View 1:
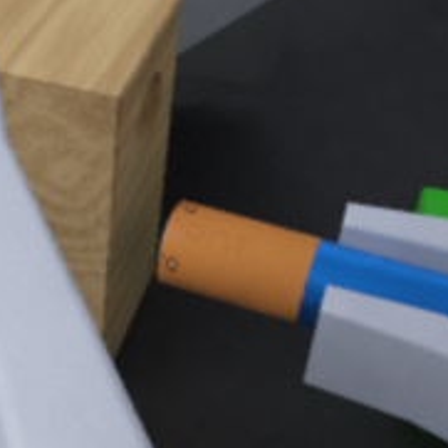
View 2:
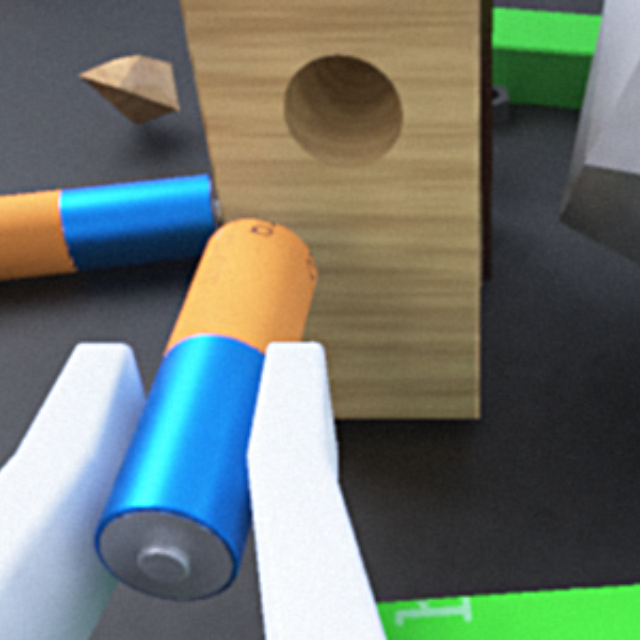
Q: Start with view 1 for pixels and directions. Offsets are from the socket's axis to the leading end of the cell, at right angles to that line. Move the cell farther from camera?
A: No

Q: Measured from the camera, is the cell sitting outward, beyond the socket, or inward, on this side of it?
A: Outward

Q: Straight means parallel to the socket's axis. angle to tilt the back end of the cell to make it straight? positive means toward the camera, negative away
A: -2°

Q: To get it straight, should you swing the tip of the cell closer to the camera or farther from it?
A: closer

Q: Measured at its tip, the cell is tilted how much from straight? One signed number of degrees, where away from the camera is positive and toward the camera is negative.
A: +2°

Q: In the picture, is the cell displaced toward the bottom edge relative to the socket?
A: Yes

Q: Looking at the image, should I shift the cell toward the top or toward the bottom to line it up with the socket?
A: Shift it toward the top of the image.

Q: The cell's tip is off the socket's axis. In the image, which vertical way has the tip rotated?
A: Up
